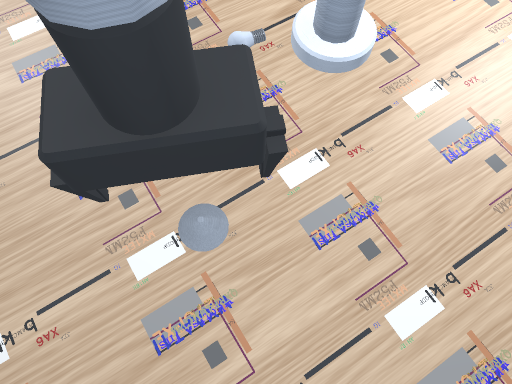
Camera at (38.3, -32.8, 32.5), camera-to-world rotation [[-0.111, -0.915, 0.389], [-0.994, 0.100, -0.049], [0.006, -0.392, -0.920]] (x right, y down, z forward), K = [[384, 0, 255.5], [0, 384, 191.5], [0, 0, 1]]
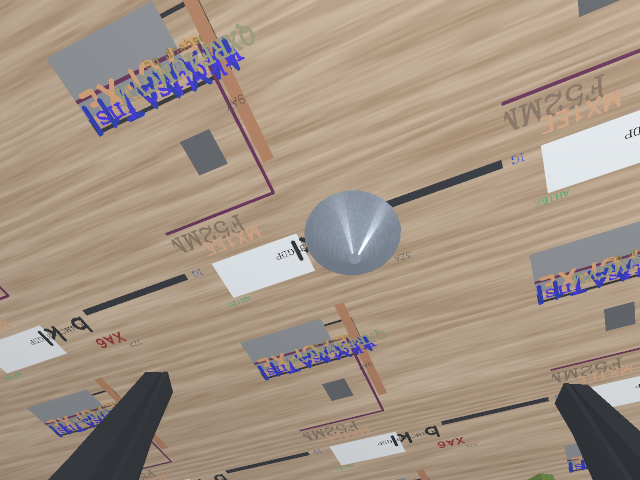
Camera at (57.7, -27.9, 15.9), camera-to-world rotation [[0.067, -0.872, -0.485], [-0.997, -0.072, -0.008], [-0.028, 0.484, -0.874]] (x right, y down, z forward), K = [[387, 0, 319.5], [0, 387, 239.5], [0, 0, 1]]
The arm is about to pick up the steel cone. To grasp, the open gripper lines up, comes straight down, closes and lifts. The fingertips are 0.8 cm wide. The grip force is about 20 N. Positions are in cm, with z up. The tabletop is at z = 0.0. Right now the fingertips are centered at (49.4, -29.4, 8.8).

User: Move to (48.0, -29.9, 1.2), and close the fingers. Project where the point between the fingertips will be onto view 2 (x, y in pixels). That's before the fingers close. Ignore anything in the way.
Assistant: (358, 272)

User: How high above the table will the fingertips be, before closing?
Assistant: 1.2 cm

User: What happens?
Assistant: A finger catches its edge, and pushes it aside.
